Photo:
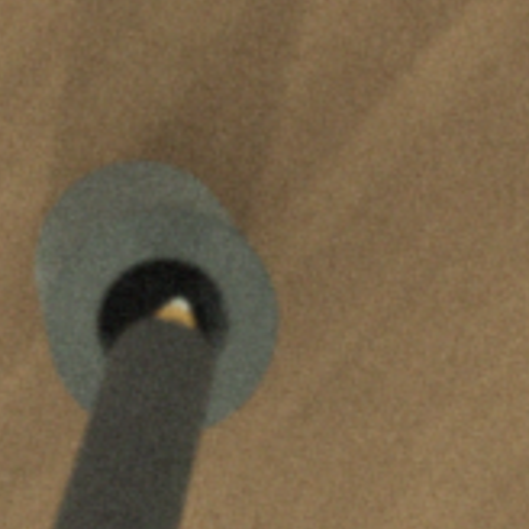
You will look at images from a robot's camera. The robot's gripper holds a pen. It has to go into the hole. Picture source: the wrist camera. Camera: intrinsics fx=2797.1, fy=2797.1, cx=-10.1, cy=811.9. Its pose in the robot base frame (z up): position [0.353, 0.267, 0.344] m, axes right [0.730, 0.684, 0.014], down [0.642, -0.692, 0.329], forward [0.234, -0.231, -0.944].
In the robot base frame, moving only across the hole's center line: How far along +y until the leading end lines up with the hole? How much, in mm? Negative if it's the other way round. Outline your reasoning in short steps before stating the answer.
Move right ≈ -1.7 mm, along [0.73, 0.68, 0.00]
Move toward the bottom of the picture ≈ 2.2 mm, along [0.68, -0.73, 0.00]
y: -1.7 × 0.68 + 2.2 × -0.73 = -2.8 mm
Answer: -2.8
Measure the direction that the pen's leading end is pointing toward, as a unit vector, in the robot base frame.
[0.02, 0.21, -0.98]
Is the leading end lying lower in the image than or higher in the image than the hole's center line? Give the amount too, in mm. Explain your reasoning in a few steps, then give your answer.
Leading end at [179, 304], hole at [163, 324]
Gap along the axis ≈ 0.2 mm
Pushed straight in, it lands at [179, 304]
Its miss has a component of 20.8 px toward the top of the picture
Scale that way ≈ 9.41 px/mm
Offset = 20.8 / 9.41 = 2.2 mm
Answer: 2.2 mm higher
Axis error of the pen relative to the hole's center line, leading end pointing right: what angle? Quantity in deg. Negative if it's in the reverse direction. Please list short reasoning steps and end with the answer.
Leading end at [179, 304]
50 mm back along its center line: [133, 468]
If it were straight, that would be at [223, 392]
The difference has a component of 86.7 px left
At about 11.09 px/mm, that's 86.7 / 11.09 = 7.8 mm
Its rear end leans asin(7.8 / 50) = 9° that way, so its leading end points right
Answer: 9
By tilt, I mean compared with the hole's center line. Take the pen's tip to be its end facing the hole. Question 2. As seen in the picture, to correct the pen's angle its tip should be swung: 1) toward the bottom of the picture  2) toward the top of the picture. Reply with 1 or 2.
1
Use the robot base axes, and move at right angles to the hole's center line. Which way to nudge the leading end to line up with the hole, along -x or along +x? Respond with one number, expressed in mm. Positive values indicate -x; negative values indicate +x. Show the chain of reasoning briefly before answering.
Move right ≈ -1.7 mm, along [0.73, 0.68, 0.00]
Move toward the bottom of the picture ≈ 2.2 mm, along [0.68, -0.73, 0.00]
x: -1.7 × 0.73 + 2.2 × 0.68 = 0.3 mm
Answer: -0.3
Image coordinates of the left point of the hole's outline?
[96, 325]
